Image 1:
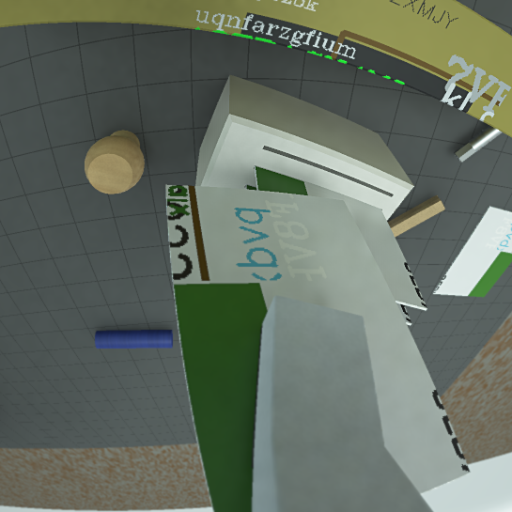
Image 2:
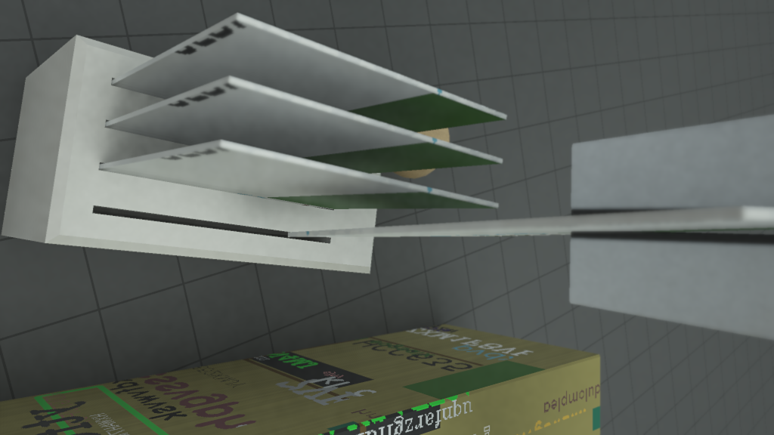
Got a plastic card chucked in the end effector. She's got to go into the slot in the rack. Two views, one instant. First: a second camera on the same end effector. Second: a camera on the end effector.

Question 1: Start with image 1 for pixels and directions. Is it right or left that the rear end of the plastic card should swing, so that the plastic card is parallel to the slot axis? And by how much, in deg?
6° left
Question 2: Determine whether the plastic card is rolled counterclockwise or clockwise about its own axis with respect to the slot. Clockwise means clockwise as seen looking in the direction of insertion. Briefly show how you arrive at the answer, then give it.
Across its tip, its midline runs from (170,185) to (339,200)
Matched to the slot, that would run from (172,176) to (334,207)
So it's rolled about 7° counterclockwise
=> counterclockwise
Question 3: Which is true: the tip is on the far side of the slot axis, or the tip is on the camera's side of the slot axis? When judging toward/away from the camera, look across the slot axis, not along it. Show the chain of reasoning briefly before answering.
Image 1: tip at (261,191), slot at (333,171)
Image 2: tip at (404,234), slot at (227,227)
Let g be the gap along the axis, d the offset away from image 1's camera, and s the offset to the right in image 1
s ≈ -23.6 mm
In image 1 it looks -3.0 mm out along the axis: 0.55 g + 0.82 d + 0.13 s = -3.0
In image 2 it looks 37.0 mm out along the axis: 0.43 g - 0.52 d - 0.73 s = 37.0
Solving: g = 25.4 mm, d = -17.0 mm
=> camera's side
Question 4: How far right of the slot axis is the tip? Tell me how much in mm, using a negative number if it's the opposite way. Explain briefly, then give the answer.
Tip at (261,191), slot at (333,171)
Gap along the axis ≈ 25.0 mm
Pushed straight in, it lands at (256,151)
Its miss has a component of 68.8 px left
Scale that way ≈ 2.91 px/mm
Offset = 68.8 / 2.91 = 23.6 mm
=> -23.6
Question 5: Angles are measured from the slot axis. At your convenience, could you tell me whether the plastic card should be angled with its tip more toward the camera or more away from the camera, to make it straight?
Away
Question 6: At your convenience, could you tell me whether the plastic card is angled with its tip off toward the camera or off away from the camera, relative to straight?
Toward
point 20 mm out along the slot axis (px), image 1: (347,203)
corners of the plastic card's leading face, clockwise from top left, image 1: (171,184), (339,199), (338,201), (170,187)
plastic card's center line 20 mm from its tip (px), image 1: (278,239)
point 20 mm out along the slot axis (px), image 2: (274,229)
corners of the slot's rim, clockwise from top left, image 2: (98,205), (328,237), (327,243), (97,213)
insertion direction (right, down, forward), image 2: [-0.65, -0.01, 0.76]
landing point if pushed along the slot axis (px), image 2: (337,231)
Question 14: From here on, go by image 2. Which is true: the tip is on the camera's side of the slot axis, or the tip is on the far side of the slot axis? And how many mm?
29.0 mm to the far side
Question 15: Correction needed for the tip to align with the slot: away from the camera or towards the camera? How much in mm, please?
29.0 mm towards
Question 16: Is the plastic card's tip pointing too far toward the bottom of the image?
Yes
